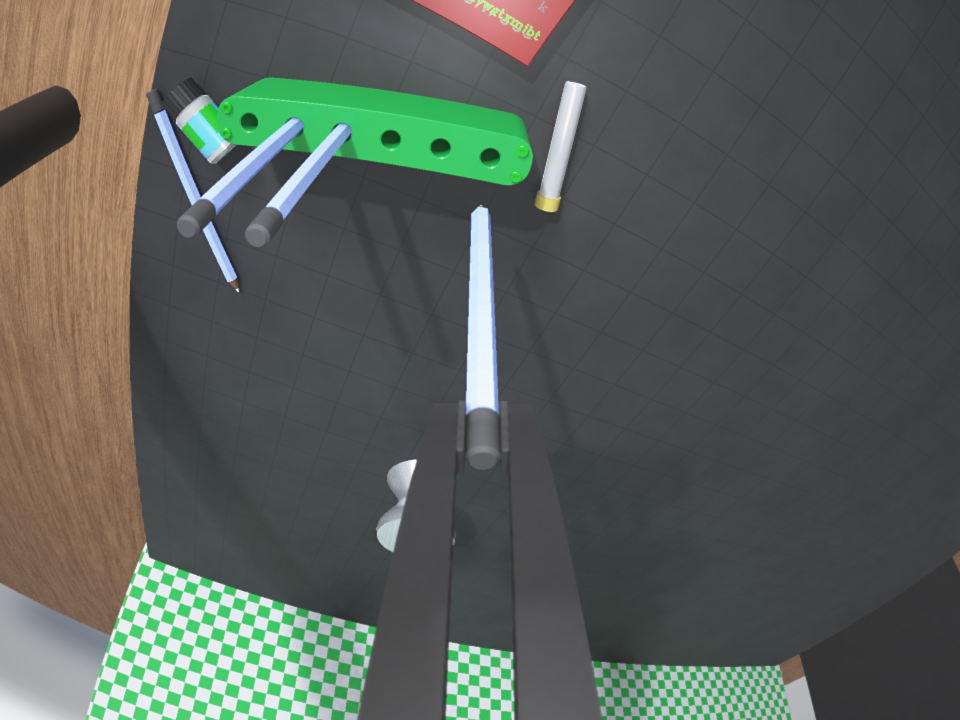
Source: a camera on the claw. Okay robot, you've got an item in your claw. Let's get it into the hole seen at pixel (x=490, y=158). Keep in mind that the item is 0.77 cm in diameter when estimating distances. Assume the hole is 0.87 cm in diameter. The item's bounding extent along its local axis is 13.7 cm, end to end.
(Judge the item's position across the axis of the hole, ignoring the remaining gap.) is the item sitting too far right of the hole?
no
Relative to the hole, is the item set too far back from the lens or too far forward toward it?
Too far back from the lens, 15.5 mm.
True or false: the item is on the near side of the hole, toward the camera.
False
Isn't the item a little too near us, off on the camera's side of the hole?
No
